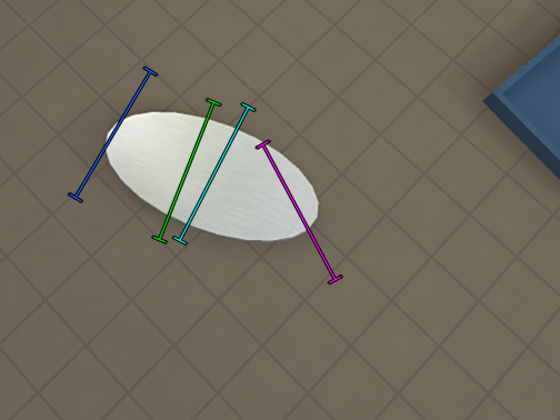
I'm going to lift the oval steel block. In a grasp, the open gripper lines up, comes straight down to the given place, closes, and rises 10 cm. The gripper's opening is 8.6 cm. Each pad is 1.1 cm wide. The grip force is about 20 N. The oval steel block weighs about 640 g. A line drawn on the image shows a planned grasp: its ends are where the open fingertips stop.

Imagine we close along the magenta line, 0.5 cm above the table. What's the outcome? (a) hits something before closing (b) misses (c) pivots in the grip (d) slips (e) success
a
